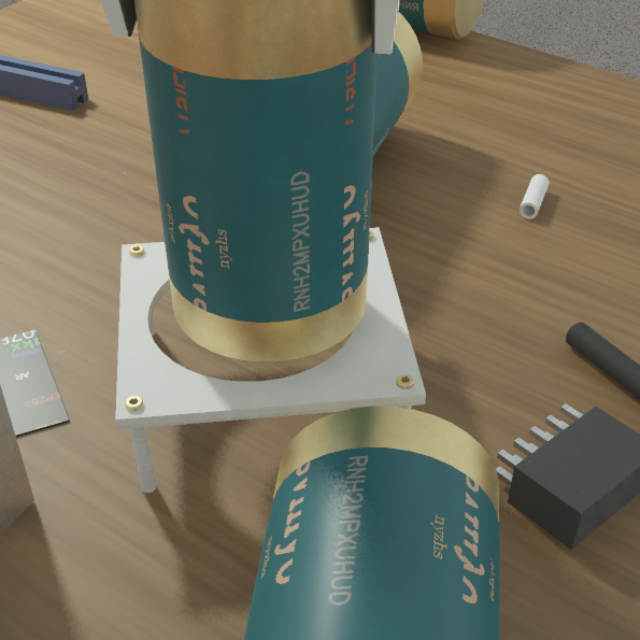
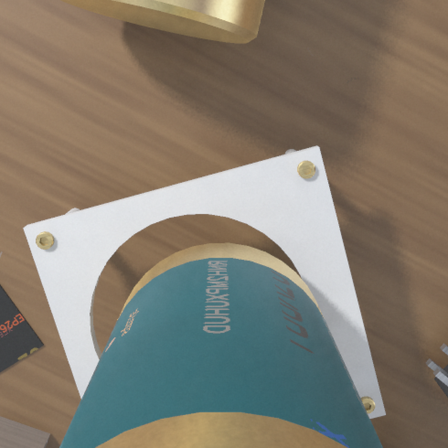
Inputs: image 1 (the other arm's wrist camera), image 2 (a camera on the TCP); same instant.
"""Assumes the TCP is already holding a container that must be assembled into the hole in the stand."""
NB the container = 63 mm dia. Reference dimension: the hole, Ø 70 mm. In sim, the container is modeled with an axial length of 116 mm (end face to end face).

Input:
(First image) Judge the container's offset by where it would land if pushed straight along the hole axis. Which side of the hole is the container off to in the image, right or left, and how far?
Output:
Right, 6 mm

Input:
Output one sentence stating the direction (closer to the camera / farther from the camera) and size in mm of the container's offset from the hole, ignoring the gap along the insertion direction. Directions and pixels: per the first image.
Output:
The container is 5 mm closer to the camera.
